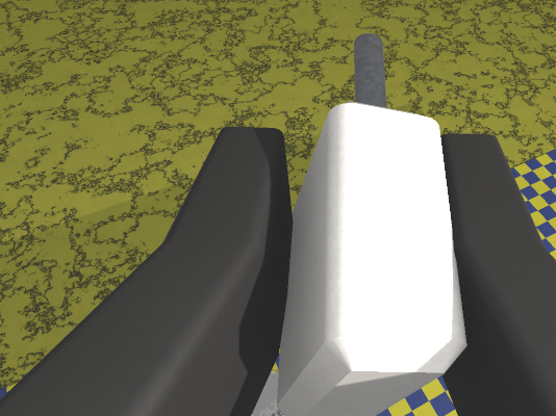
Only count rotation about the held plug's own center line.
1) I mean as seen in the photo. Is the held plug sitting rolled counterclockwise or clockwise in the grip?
clockwise
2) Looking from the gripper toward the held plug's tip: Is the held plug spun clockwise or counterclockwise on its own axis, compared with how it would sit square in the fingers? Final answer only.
clockwise
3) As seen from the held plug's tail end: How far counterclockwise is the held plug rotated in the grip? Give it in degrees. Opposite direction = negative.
-15
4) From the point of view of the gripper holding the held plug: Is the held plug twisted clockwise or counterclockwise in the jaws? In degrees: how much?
clockwise, 15°
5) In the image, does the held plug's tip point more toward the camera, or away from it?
away
